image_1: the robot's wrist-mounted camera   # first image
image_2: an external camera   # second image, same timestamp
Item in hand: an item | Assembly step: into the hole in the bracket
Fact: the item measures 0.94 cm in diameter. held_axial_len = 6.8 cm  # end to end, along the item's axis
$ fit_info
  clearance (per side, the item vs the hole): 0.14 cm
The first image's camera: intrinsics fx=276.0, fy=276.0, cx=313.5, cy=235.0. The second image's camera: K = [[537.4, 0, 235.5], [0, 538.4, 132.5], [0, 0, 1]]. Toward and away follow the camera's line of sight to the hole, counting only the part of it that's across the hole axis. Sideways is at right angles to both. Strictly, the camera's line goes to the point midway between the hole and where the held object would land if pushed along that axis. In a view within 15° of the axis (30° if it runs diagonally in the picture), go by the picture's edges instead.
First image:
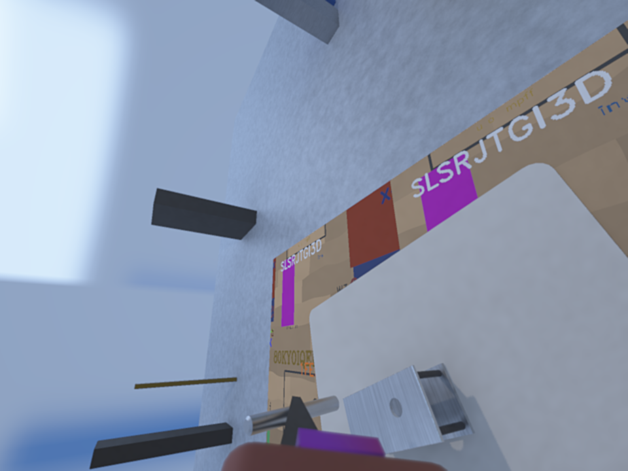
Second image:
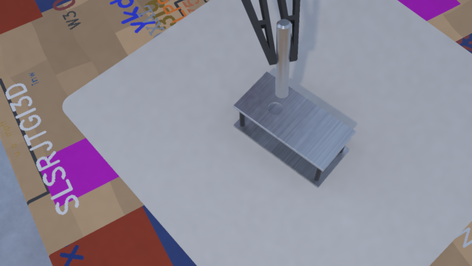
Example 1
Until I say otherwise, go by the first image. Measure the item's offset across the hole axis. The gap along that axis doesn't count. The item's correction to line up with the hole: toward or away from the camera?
Toward

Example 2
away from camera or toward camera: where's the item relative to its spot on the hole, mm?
away from camera, 12 mm

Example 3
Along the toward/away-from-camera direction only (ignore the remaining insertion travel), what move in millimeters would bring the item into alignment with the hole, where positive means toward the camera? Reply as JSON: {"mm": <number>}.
{"mm": 12}

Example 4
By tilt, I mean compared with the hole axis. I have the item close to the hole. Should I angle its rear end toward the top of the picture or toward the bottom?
Top

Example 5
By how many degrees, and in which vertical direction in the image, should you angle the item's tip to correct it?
5° down

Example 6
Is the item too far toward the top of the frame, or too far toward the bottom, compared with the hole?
Too far toward the top

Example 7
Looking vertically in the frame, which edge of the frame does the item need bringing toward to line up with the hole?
The bottom edge

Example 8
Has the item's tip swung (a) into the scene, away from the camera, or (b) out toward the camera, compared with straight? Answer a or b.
a

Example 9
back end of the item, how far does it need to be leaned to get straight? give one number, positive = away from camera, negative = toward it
+8°

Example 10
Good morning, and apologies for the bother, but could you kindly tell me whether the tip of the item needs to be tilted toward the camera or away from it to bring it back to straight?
Toward
